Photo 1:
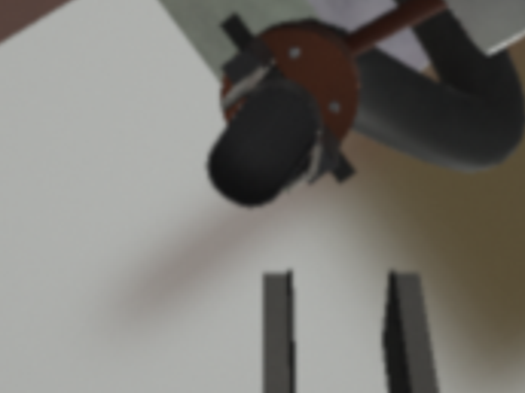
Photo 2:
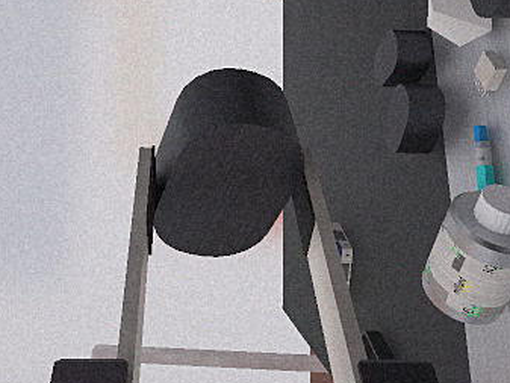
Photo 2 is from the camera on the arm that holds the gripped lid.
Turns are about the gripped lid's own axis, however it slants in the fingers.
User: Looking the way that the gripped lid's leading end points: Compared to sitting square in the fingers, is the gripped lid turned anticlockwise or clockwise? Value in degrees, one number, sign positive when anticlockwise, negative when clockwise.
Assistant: -17
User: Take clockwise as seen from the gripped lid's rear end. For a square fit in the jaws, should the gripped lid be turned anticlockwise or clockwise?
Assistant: anticlockwise
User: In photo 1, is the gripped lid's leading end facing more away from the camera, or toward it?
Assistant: toward
